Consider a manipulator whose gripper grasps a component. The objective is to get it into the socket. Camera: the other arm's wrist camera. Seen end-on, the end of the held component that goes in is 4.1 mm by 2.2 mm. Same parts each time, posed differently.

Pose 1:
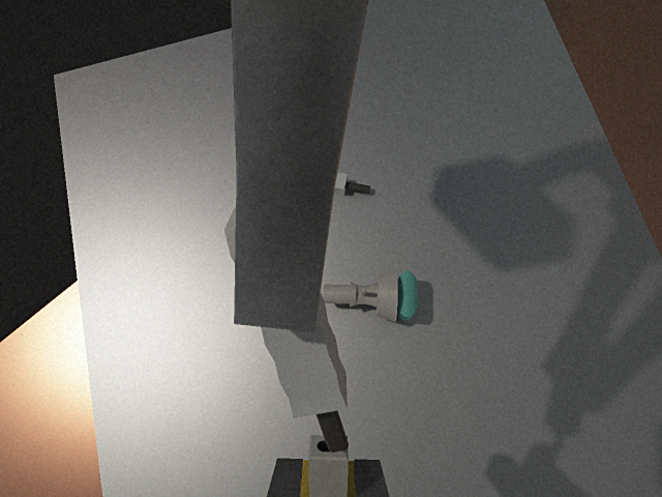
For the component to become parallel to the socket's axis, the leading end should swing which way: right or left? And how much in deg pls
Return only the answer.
Left, 14°

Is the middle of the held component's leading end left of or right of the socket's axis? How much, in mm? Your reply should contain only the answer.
Right, 2.0 mm

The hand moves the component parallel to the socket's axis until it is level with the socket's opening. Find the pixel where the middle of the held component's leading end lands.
[338, 458]

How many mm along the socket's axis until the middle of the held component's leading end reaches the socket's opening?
3.2 mm

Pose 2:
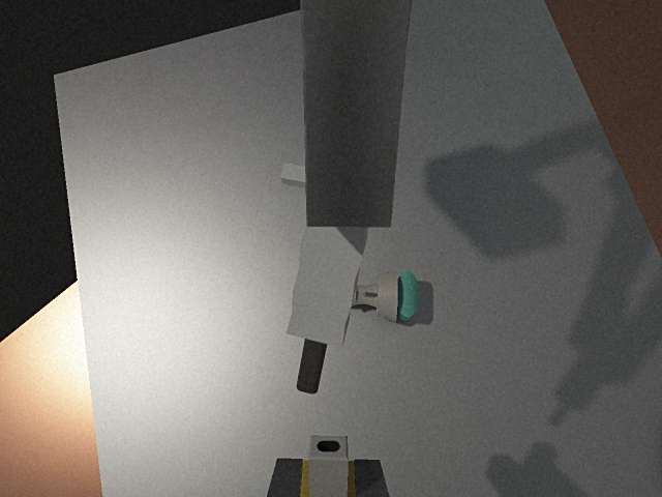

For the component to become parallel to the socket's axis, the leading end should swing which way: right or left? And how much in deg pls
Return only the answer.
Right, 10°

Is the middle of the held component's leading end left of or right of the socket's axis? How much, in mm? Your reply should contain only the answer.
Left, 4.1 mm

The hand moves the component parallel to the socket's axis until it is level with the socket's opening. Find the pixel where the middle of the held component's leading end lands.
[308, 448]

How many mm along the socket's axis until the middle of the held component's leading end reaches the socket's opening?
15.8 mm

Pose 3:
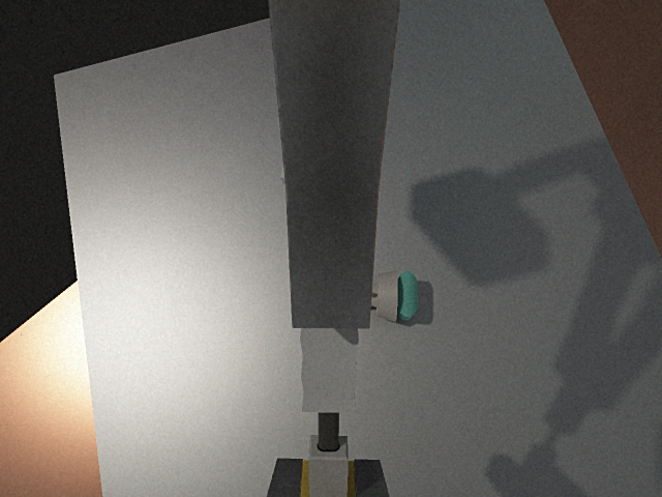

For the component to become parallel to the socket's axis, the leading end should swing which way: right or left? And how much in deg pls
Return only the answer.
0°

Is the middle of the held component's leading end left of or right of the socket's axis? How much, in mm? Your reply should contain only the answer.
0.0 mm

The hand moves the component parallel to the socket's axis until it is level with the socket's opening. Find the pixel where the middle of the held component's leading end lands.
[328, 446]

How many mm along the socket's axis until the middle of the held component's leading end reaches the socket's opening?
0.1 mm

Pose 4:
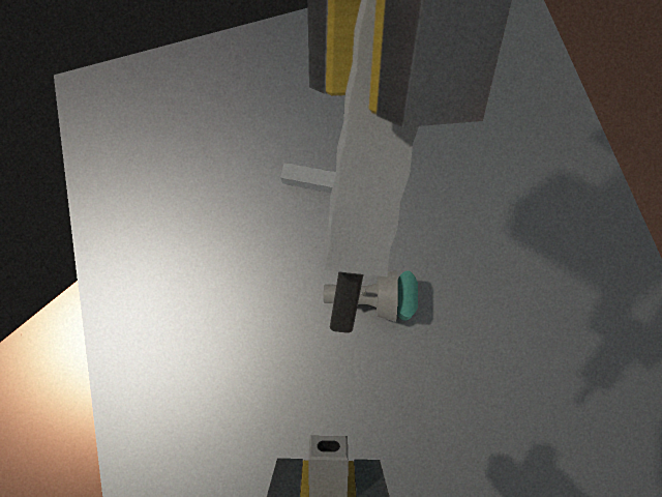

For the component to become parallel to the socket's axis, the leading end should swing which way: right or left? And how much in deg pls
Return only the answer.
Right, 7°

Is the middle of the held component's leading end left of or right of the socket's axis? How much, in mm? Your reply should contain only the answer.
Right, 2.0 mm

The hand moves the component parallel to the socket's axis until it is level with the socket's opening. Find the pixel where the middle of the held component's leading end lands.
[338, 447]

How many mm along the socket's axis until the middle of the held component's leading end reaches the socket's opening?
29.3 mm

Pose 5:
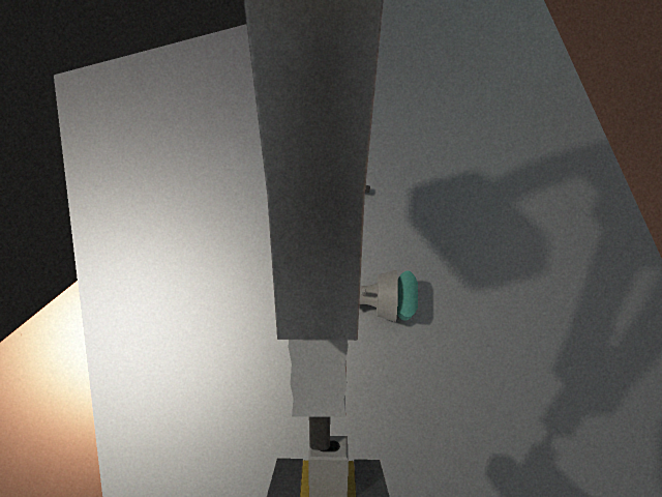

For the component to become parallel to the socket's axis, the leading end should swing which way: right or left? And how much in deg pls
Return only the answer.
0°

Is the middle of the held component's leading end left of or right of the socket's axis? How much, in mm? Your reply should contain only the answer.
Left, 1.7 mm

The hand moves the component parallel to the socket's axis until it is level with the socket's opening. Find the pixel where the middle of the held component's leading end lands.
[319, 446]

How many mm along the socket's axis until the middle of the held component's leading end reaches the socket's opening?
0.2 mm

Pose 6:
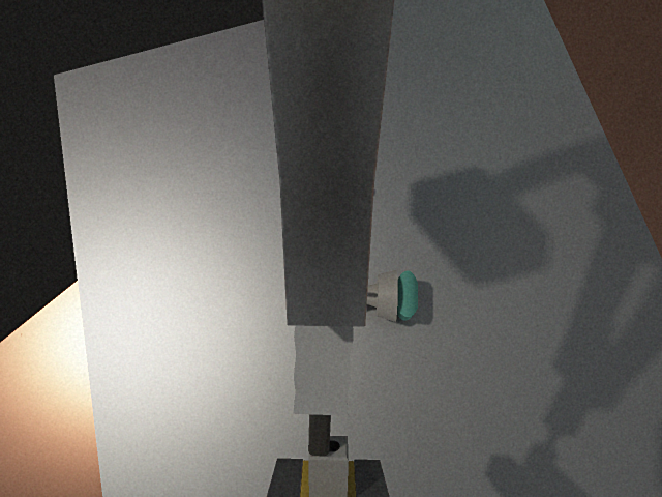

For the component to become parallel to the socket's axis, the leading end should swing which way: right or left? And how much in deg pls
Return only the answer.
Right, 2°

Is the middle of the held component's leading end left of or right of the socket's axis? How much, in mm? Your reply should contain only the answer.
Left, 1.9 mm

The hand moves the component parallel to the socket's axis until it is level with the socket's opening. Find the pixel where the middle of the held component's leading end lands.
[318, 454]

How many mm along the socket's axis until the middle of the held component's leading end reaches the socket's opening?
0.9 mm
